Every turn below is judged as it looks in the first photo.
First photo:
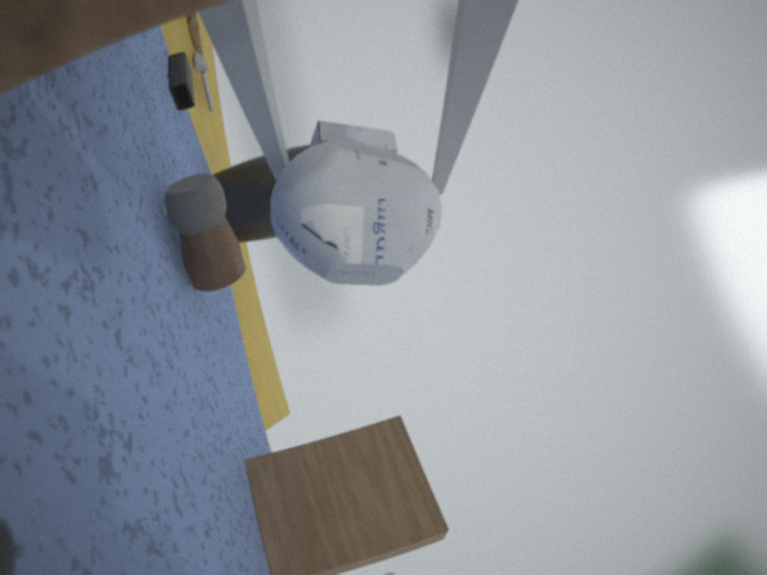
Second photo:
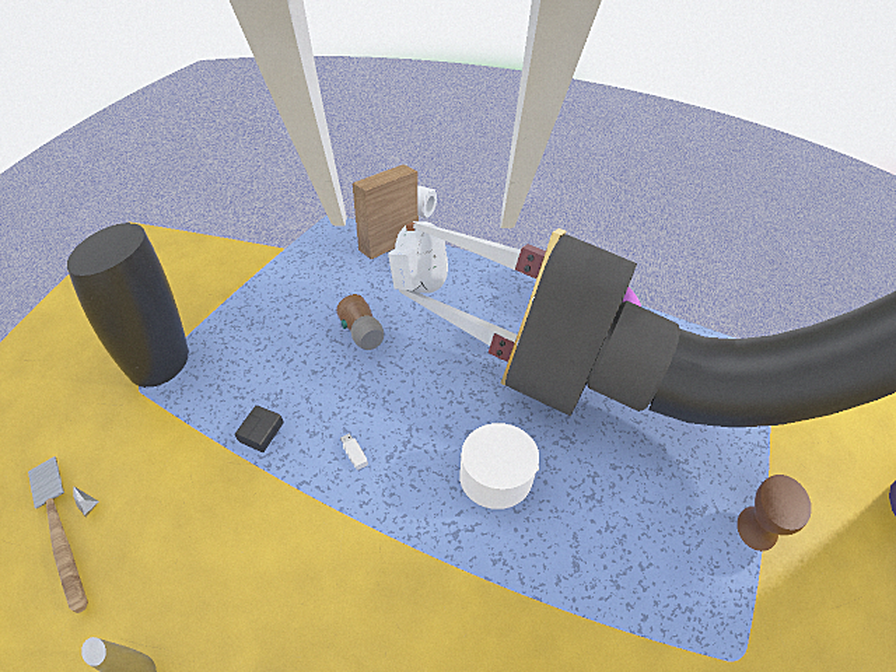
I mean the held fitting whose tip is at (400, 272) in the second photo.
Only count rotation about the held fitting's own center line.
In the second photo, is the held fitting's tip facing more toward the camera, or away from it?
toward
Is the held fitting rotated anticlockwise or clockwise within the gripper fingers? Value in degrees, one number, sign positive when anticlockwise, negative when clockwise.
-19.0
